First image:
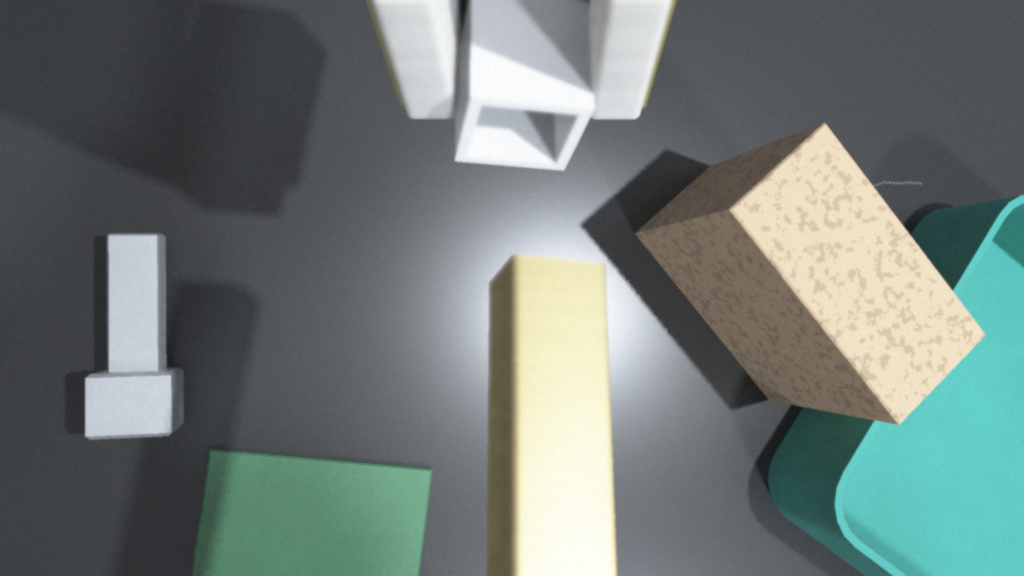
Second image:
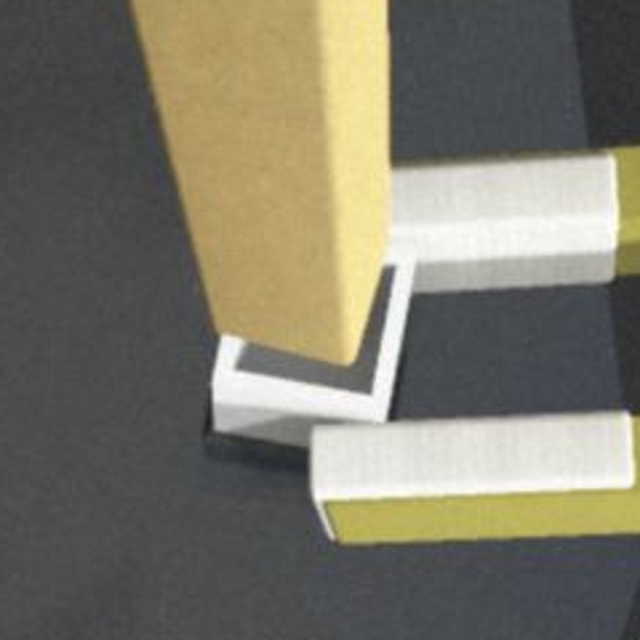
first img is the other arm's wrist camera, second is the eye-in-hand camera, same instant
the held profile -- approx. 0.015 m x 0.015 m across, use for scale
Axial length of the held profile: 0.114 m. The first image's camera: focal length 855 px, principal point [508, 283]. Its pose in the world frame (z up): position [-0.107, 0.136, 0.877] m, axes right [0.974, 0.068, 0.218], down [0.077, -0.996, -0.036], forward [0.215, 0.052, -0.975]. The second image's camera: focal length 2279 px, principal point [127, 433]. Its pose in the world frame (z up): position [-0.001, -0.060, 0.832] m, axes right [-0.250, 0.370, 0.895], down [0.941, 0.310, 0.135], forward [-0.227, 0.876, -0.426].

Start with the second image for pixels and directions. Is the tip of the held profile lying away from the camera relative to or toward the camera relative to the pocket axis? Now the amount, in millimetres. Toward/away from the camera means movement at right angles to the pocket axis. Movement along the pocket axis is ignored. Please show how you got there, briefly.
The second image: leading end at [300, 281], pocket at [315, 317]
The first image: leading end at [545, 274], pocket at [520, 136]
Let g be the gap along the axis, d the offset away from the second image's camera, and s the offset to the right in the second image
s ≈ -1.9 mm
In the second image it looks 3.5 mm out along the axis: 0.3 g + 0.95 d + 0.01 s = 3.5
In the first image it looks 21.5 mm out along the axis: 0.85 g - 0.06 d - 0.52 s = 21.5
Solving: g = 23.9 mm, d = -3.8 mm
So: toward, 3.8 mm
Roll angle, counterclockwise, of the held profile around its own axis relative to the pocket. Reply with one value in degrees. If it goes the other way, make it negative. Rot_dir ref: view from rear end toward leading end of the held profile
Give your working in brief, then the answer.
Across its leading end, its midline runs from [229, 263] to [372, 299]
Matched to the pocket, that would run from [228, 269] to [373, 293]
So it's rolled about 5° clockwise
So: -5
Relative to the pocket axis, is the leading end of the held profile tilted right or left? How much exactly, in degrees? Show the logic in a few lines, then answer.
Leading end at [300, 281]
50 mm back along its center line: [275, 82]
If it were straight, that would be at [316, 88]
The difference has a component of 41.4 px left
At about 12.48 px/mm, that's 41.4 / 12.48 = 3.3 mm
Its rear end leans asin(3.3 / 50) = 4° that way, so its leading end points right
So: right, 4°
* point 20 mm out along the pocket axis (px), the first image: [522, 246]
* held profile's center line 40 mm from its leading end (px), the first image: [549, 539]
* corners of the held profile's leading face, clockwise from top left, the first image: [512, 253], [607, 263], [574, 292], [487, 284]
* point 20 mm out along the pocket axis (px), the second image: [321, 260]
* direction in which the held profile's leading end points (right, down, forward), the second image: [0.11, 0.26, 0.96]
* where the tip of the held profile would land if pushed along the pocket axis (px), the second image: [295, 347]
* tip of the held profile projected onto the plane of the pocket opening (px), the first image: [541, 143]
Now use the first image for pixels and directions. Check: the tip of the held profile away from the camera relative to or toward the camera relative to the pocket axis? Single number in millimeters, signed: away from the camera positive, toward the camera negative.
2.4
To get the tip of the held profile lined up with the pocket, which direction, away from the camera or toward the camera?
toward
